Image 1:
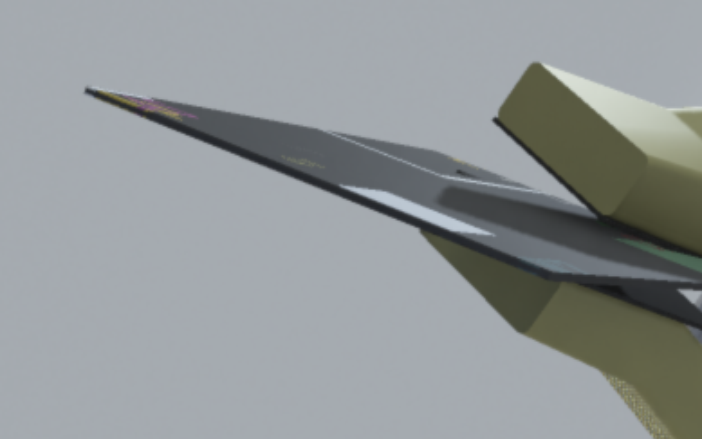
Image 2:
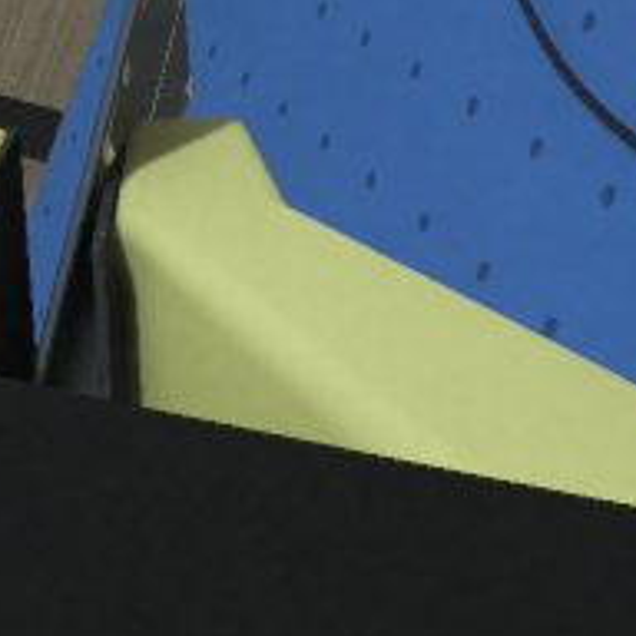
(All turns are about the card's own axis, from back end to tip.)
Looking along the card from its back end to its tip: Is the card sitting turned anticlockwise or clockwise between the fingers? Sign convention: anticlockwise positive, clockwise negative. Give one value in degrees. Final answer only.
-17
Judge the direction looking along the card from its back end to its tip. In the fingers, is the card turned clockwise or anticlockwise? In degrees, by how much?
clockwise, 17°
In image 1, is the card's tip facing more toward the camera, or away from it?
toward
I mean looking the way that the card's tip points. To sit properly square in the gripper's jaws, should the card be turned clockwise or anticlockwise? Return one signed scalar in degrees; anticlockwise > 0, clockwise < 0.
17
